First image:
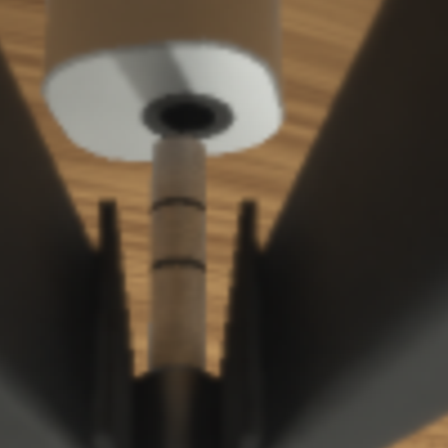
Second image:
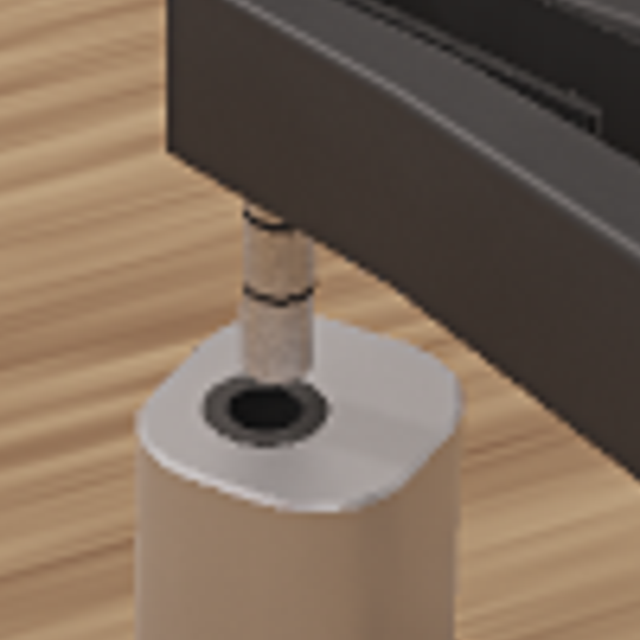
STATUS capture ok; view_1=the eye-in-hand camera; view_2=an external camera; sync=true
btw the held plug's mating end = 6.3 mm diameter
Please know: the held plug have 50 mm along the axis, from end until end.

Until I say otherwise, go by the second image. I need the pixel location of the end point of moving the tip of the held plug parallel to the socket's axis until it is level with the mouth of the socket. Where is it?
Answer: (275, 405)

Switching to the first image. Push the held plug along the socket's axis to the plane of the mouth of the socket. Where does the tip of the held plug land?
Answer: (179, 116)

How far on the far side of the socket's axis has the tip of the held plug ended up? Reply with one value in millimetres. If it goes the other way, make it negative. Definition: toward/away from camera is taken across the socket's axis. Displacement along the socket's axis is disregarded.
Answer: -0.3

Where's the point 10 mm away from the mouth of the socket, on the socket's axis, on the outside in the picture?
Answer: (187, 189)

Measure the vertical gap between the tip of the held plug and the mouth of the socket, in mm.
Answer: 3.7 mm

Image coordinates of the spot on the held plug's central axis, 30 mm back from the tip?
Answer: (177, 382)

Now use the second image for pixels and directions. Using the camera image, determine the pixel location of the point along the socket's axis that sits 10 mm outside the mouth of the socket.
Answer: (267, 314)

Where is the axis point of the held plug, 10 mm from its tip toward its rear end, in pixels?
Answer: (278, 275)

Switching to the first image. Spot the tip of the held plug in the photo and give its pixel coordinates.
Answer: (178, 142)

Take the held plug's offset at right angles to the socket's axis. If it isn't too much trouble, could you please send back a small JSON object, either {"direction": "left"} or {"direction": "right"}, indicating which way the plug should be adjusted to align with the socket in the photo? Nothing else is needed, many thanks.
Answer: {"direction": "right"}

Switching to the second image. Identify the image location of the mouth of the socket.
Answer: (265, 409)

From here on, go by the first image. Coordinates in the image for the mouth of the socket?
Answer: (187, 117)

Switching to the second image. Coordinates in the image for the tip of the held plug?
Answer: (276, 370)
